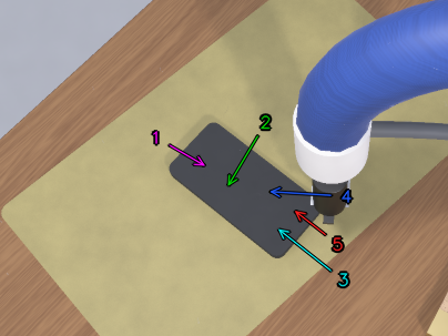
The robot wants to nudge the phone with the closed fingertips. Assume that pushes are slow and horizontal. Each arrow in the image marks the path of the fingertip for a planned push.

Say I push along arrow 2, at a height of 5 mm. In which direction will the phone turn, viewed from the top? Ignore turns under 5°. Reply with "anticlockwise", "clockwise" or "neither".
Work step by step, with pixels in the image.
The push goes from [257, 136] to [228, 184].
In the image, it goes mostly down.
The center of mass is at [244, 188].
The push's line passes left of the center of mass.
Pushing down, left of the center of mass, turns it counterclockwise.
Answer: anticlockwise
